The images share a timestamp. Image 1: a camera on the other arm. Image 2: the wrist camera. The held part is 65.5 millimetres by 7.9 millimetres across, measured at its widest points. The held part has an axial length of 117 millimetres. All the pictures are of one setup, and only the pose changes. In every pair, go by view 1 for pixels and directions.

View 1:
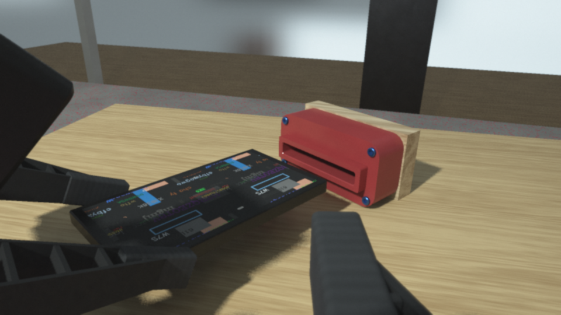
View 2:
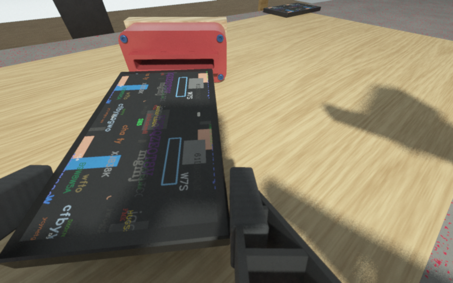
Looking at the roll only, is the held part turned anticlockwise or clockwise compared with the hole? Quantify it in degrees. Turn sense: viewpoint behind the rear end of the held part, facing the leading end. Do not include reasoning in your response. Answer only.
0 degrees

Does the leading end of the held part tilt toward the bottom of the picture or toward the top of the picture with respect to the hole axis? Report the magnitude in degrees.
2 degrees up

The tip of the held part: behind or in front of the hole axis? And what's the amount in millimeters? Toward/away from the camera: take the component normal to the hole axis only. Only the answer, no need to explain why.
1.5 mm in front
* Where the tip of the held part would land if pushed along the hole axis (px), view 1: [315, 158]

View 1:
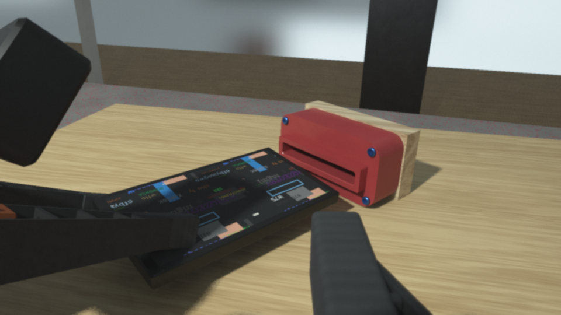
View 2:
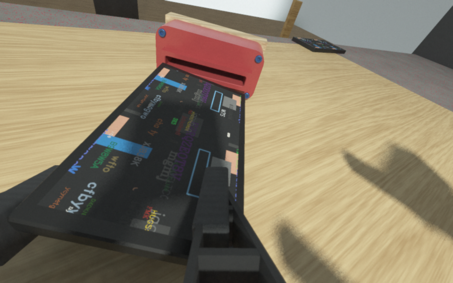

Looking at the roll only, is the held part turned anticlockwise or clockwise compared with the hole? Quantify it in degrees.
8 degrees clockwise

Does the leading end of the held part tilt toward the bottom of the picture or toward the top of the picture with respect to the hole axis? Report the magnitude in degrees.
0 degrees

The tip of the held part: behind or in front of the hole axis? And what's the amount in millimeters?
0.5 mm in front
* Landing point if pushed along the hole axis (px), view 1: [317, 166]

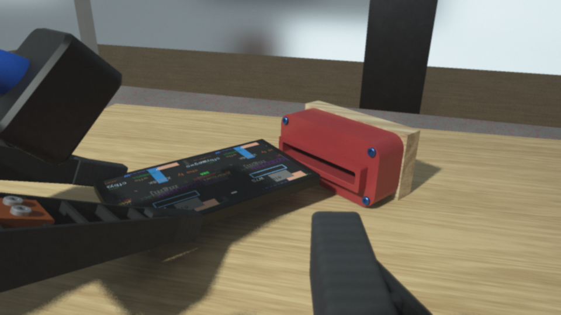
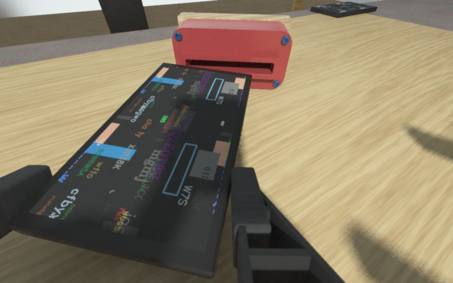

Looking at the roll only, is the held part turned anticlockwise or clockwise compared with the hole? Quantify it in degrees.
3 degrees clockwise

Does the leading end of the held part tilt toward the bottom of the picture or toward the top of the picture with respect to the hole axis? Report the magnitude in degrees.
2 degrees down

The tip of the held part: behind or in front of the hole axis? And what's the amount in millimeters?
13.3 mm behind
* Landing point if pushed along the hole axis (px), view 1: [299, 156]
